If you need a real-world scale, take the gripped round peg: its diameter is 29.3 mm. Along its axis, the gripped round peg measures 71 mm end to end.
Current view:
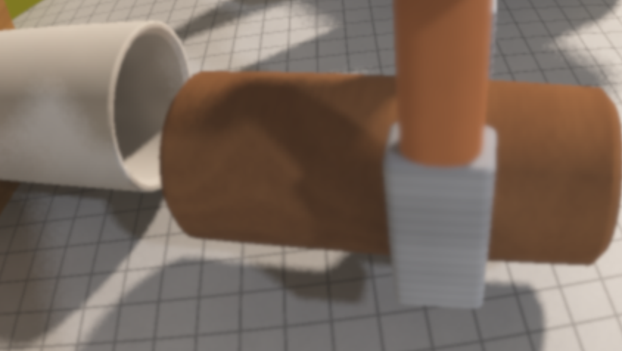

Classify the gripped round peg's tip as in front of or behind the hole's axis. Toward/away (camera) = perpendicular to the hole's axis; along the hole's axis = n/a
in front

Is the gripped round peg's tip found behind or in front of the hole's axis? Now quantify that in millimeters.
11.9 mm in front
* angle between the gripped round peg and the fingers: 90°
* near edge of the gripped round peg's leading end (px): (158,156)
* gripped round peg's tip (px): (193,154)
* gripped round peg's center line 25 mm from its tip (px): (328,161)
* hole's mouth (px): (156,106)
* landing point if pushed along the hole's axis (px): (123,150)
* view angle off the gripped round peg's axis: 63°
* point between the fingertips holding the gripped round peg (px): (448,194)

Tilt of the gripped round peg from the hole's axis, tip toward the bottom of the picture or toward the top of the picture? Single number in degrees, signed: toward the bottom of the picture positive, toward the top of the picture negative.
0
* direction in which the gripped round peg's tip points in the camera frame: [-1.00, -0.06, 0.02]
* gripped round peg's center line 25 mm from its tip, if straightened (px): (328,161)
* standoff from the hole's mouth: 15.2 mm
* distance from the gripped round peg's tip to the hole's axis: 14.7 mm
